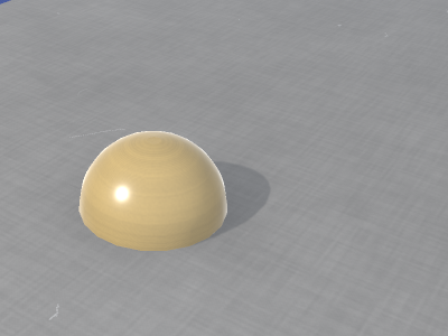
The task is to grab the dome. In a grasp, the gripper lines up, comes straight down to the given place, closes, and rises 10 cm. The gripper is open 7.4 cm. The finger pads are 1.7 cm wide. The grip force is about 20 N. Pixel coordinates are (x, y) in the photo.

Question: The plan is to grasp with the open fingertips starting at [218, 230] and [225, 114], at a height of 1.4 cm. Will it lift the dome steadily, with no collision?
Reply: No
